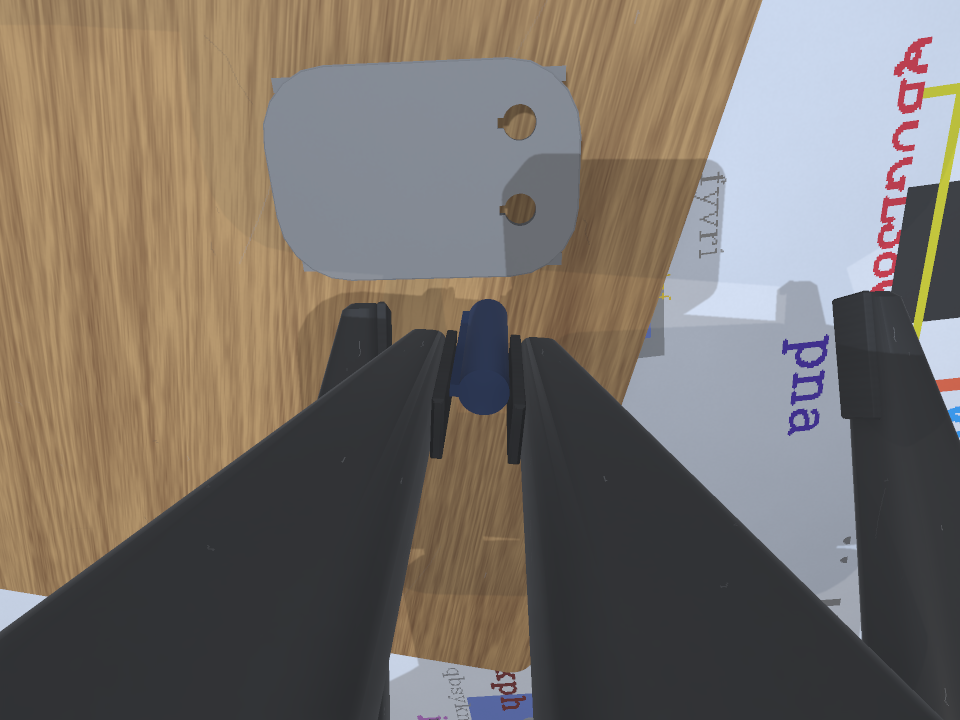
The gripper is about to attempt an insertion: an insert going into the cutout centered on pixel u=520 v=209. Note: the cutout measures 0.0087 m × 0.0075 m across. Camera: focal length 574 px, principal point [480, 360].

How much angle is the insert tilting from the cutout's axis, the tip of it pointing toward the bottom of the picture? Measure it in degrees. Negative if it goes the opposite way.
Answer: 0
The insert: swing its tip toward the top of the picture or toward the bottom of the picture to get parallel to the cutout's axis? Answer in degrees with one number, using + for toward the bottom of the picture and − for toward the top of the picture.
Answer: 0
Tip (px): [488, 317]
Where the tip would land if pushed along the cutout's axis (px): [491, 262]
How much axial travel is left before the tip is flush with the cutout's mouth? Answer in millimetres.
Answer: Can't tell exactly from nearly end-on: probably 34 to 49 mm. A look from the side would settle it.
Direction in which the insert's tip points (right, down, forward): [0.03, -0.42, 0.91]
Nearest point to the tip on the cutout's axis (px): [526, 250]
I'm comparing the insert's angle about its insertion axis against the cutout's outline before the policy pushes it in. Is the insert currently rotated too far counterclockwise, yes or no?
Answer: No.
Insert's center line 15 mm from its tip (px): [486, 350]
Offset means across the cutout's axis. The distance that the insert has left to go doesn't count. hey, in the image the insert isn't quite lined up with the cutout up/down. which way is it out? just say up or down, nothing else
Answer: down
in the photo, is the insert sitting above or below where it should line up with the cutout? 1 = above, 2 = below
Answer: 2
